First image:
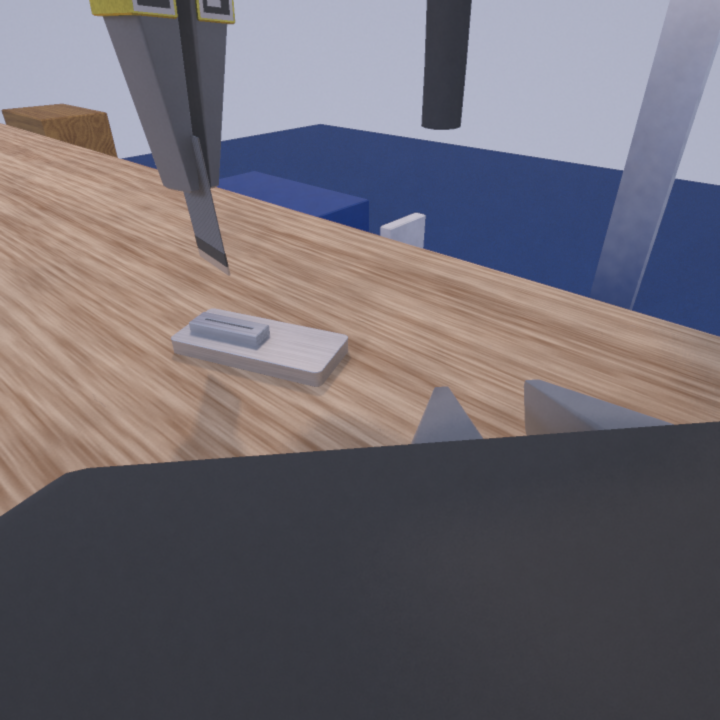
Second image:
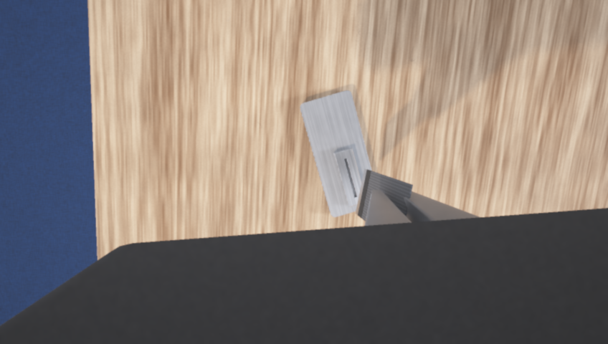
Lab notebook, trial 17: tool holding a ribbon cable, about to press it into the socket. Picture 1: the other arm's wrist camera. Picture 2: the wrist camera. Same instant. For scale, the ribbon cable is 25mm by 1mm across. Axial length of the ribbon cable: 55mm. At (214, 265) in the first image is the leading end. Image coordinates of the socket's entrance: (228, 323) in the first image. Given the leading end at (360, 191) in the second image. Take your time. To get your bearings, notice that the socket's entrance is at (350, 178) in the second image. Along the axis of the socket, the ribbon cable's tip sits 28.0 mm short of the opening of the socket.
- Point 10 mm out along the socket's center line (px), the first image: (225, 303)
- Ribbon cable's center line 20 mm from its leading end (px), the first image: (203, 221)
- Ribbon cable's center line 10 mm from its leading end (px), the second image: (366, 194)
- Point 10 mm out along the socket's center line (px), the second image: (353, 181)
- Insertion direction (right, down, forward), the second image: [-0.04, -0.16, 0.99]
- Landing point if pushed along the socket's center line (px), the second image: (351, 181)
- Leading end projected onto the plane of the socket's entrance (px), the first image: (224, 322)
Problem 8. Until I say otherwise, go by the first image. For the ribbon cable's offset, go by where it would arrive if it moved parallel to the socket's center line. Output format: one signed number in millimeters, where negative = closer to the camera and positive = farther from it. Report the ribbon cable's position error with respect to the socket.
1.5
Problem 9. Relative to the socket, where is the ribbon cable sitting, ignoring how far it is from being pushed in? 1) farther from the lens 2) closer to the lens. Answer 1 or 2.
1
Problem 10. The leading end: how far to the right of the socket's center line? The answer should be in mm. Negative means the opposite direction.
-1.9
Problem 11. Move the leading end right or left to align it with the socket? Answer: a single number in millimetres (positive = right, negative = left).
1.9
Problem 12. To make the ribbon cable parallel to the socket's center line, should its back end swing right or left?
Right
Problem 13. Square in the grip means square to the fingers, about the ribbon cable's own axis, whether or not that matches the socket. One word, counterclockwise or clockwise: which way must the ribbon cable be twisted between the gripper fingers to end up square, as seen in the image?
counterclockwise
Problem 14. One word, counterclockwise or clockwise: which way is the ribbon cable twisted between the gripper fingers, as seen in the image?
clockwise
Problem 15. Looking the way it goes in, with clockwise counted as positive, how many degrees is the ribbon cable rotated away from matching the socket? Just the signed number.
+27
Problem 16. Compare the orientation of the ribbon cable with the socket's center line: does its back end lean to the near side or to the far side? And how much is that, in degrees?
5 deg to the near side
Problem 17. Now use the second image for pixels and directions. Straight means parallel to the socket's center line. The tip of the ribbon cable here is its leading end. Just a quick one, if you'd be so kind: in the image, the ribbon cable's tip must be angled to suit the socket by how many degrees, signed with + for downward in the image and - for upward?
-2°
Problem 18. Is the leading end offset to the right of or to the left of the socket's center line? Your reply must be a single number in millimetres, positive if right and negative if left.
0.6
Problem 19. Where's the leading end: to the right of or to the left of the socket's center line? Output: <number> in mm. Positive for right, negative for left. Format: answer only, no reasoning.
0.6
